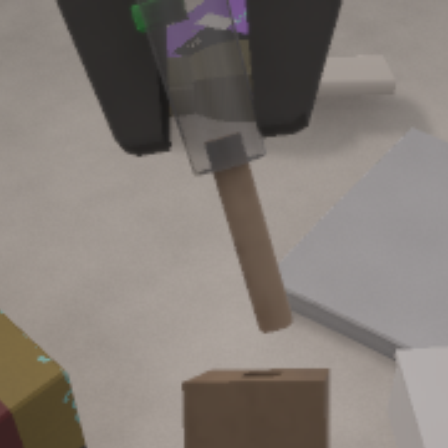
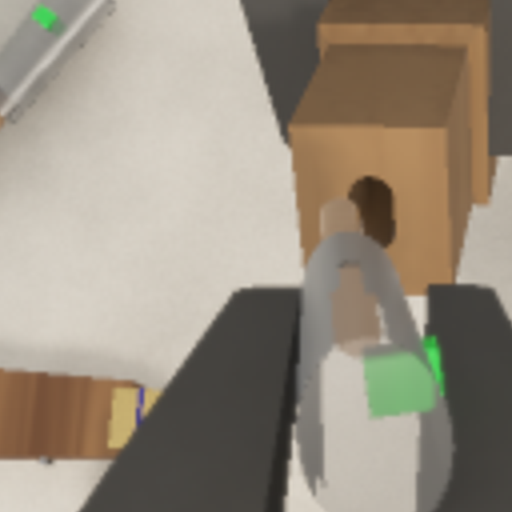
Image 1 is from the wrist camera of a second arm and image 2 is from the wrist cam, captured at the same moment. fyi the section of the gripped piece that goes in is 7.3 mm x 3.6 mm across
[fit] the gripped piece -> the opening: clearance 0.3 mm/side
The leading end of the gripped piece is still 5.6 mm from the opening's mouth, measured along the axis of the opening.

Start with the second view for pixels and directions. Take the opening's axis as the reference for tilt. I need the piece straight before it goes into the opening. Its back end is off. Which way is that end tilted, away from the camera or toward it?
Toward the camera.
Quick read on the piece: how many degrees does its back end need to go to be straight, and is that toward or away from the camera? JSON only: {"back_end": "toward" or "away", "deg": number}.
{"back_end": "away", "deg": 18.6}
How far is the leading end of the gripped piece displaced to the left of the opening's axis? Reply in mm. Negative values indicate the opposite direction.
2
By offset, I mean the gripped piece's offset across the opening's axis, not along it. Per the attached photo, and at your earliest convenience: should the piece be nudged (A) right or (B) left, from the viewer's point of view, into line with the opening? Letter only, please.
A
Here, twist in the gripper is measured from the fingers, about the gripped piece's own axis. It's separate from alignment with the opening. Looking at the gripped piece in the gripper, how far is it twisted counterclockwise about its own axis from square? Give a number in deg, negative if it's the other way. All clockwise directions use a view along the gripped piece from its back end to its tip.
5.2
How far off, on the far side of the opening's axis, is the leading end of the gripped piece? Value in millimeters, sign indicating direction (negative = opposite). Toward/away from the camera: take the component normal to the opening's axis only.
0
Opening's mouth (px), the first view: (261, 374)
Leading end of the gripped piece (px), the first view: (276, 322)
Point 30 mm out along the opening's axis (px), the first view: (260, 104)
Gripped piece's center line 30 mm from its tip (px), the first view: (198, 54)
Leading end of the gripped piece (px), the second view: (342, 236)
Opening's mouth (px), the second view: (372, 213)
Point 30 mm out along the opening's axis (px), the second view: (306, 412)
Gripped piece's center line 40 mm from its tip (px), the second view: (370, 410)
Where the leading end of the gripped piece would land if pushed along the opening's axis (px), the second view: (353, 205)
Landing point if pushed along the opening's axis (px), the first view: (276, 374)
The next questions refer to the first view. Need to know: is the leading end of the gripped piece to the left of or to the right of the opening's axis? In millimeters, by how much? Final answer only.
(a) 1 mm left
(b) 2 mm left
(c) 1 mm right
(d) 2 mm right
d
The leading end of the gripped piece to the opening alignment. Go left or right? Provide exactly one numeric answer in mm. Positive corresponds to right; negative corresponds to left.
-2
